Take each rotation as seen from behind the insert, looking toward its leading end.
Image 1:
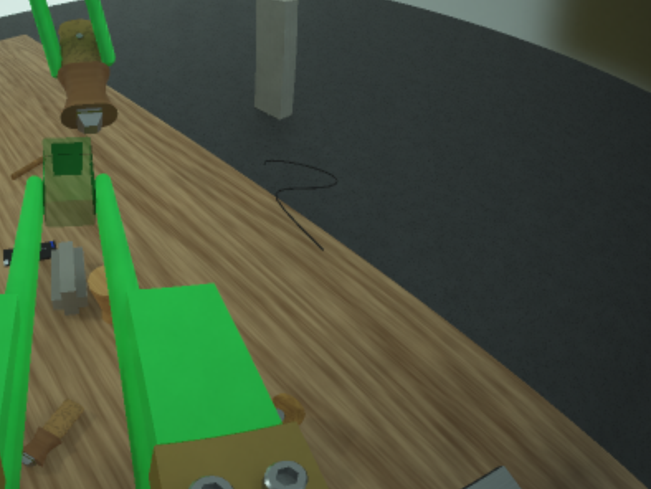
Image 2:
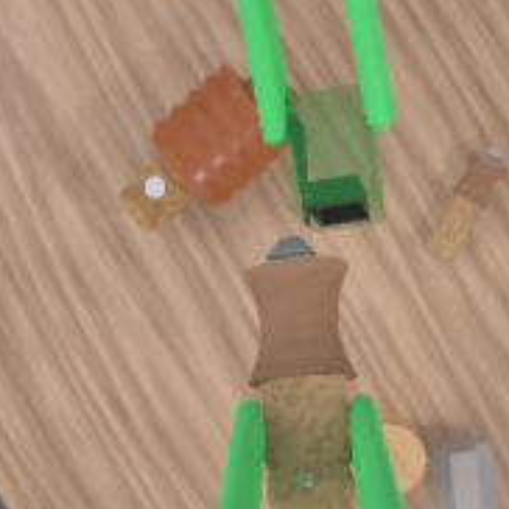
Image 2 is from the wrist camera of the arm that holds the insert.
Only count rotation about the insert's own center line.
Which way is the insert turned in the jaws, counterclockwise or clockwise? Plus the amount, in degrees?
counterclockwise, 15.1 deg
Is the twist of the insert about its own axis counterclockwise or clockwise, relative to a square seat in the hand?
counterclockwise
